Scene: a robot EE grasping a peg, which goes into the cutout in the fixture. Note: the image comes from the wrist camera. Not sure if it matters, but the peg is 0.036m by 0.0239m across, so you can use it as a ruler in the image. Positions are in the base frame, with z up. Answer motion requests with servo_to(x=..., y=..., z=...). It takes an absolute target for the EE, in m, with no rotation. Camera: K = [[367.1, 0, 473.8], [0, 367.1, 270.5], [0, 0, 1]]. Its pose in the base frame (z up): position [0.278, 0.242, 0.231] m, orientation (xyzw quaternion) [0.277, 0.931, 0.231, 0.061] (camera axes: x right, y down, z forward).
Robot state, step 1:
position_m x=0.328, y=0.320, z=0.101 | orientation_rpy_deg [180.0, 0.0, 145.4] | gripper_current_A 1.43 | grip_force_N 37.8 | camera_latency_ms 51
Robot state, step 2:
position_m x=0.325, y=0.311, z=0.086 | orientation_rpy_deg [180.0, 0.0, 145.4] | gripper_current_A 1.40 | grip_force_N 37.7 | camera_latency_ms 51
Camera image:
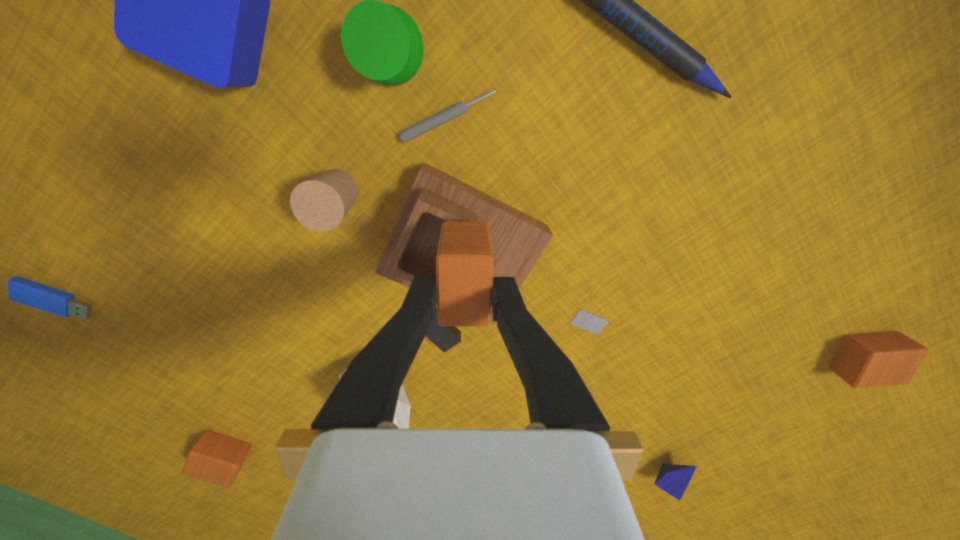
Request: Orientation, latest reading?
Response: [180.0, 0.0, 145.4]

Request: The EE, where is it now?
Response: x=0.325, y=0.311, z=0.086

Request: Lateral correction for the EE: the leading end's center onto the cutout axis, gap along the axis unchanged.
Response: servo_to(x=0.343, y=0.303, z=0.086)

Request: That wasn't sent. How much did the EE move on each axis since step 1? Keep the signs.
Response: x=-0.003, y=-0.009, z=-0.015
